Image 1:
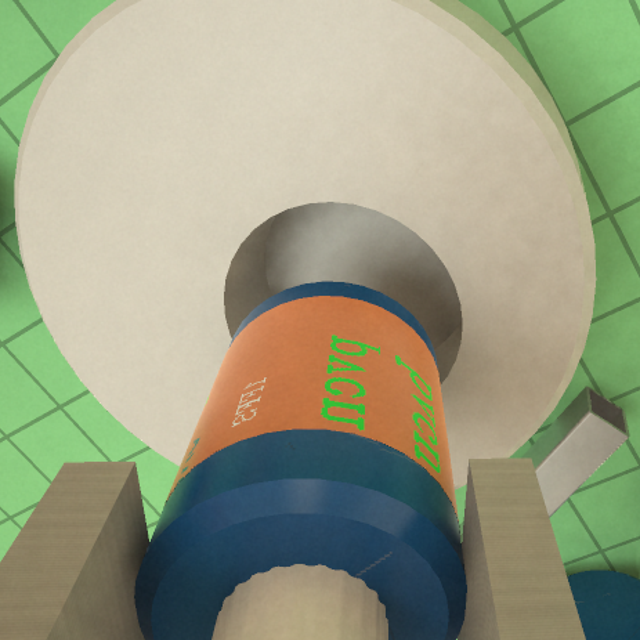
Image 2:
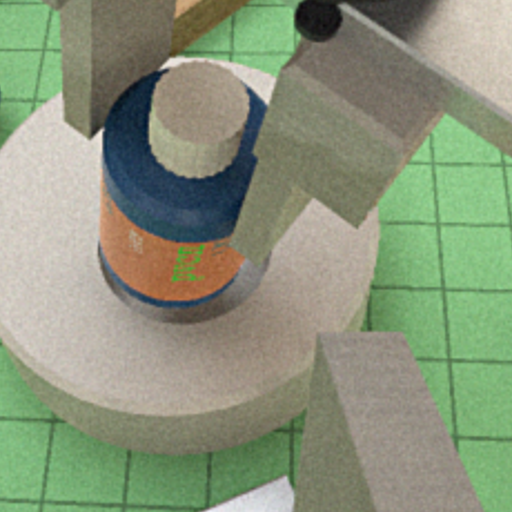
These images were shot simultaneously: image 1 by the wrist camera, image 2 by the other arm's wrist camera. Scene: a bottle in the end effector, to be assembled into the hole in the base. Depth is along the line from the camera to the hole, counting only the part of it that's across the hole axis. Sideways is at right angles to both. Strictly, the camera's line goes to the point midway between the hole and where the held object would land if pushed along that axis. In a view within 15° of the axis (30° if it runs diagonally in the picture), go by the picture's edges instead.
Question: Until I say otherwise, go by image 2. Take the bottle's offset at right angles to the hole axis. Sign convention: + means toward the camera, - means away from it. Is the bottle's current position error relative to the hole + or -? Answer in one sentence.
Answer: The error is +.
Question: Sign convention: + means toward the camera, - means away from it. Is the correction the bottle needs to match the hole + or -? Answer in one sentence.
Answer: The correction is -.
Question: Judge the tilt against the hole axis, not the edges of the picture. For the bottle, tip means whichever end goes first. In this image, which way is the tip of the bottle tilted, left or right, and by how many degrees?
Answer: Left, 7.7 degrees
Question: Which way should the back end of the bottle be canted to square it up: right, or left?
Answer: It should be canted left.
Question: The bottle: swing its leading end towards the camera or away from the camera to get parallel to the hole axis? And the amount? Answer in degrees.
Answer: towards, 7.6°
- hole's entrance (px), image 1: (342, 320)
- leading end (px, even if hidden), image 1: (334, 370)
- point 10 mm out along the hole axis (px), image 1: (325, 349)
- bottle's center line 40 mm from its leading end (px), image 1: (310, 572)
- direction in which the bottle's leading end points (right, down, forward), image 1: [-0.10, -0.45, 0.89]
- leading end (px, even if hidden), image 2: (172, 241)
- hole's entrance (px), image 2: (184, 243)
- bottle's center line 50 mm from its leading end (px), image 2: (196, 127)
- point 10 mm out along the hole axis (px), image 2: (181, 220)
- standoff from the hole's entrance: 8.3 mm
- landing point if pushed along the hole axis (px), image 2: (175, 259)
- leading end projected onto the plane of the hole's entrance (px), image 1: (347, 345)
